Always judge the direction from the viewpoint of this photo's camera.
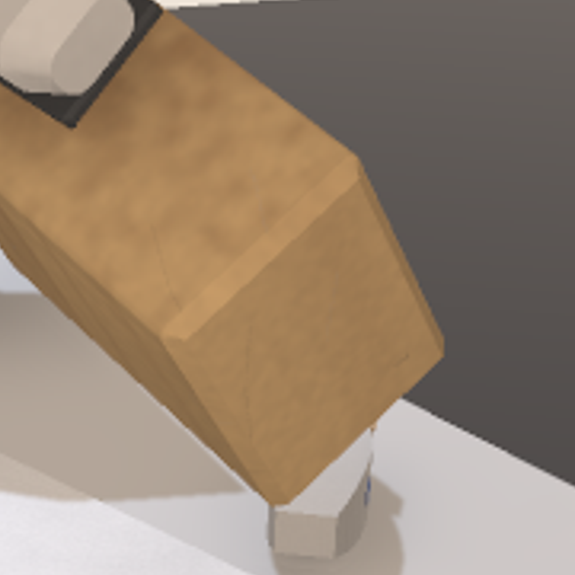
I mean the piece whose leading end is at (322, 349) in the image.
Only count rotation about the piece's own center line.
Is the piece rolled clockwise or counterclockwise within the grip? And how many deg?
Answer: clockwise, 9.3 degrees

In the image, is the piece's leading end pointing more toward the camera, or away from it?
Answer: toward

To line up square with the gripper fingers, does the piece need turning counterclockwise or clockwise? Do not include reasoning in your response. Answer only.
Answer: counterclockwise
